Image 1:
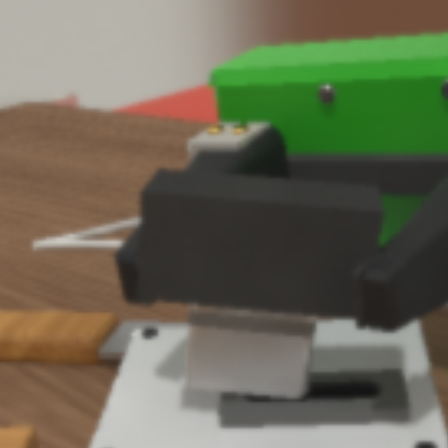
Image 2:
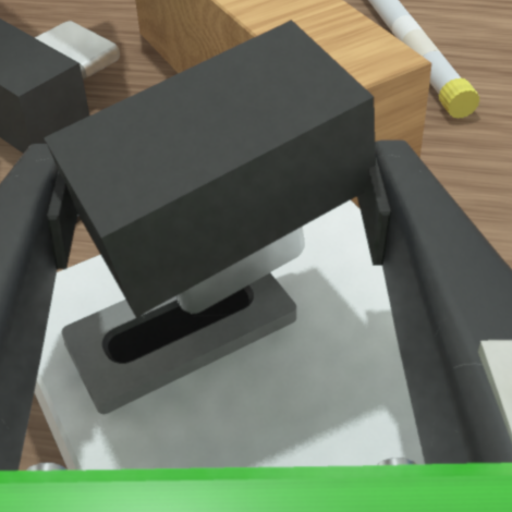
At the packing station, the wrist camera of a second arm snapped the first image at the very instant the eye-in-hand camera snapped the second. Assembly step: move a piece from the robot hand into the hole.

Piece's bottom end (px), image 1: x=245, y=388
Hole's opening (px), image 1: x=312, y=391
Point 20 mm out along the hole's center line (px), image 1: x=310, y=311
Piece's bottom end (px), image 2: x=242, y=274
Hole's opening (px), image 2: x=179, y=318
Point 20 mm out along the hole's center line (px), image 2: x=169, y=248
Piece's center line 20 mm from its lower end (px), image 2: x=228, y=214
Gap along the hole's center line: 2.2 mm
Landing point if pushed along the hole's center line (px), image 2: x=243, y=281
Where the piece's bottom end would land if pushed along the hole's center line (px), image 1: x=246, y=397
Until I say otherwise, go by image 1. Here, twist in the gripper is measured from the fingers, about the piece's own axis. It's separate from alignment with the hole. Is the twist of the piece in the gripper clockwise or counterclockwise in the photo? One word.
counterclockwise
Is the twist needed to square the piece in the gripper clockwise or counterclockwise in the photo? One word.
clockwise
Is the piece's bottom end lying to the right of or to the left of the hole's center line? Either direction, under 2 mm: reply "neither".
Left
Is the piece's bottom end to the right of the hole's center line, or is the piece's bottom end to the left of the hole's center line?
Left
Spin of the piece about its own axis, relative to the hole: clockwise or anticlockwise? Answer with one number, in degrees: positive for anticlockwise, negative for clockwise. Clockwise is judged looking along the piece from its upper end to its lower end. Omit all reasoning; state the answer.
-1
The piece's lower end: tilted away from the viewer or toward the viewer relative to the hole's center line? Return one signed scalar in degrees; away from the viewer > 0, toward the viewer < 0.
-4
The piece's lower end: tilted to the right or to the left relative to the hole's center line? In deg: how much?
9 degrees left
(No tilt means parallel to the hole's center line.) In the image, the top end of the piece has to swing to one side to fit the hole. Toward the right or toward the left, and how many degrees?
Toward the left, 9°
